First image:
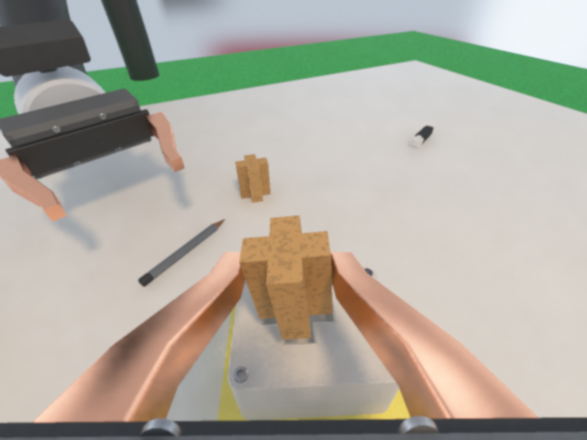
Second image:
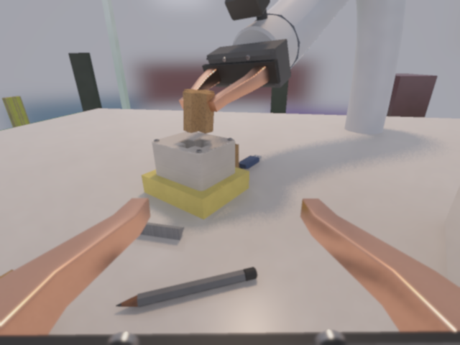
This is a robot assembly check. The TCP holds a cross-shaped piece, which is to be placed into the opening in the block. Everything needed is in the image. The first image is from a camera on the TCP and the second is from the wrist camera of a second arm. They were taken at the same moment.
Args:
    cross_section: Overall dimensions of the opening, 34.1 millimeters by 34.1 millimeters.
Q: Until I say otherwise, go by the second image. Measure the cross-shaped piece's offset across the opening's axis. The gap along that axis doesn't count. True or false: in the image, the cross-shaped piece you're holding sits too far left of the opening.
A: False
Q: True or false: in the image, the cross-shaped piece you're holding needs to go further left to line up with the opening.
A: True
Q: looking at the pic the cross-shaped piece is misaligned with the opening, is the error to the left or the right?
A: to the right
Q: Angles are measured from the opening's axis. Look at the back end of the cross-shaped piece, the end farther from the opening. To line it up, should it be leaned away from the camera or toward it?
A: Away
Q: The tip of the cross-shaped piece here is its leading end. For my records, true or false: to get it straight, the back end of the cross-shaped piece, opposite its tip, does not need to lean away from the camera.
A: False
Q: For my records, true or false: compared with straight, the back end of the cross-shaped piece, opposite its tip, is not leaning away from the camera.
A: True
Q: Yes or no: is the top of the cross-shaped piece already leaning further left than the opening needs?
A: no
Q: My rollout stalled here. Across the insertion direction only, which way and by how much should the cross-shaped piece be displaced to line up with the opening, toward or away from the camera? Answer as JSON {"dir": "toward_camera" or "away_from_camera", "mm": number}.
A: {"dir": "toward_camera", "mm": 3.6}
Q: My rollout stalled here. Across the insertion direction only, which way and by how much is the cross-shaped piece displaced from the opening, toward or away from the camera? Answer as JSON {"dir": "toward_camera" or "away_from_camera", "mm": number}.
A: {"dir": "away_from_camera", "mm": 3.6}
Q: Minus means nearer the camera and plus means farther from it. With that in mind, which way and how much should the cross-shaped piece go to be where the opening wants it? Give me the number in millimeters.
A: -3.6 mm
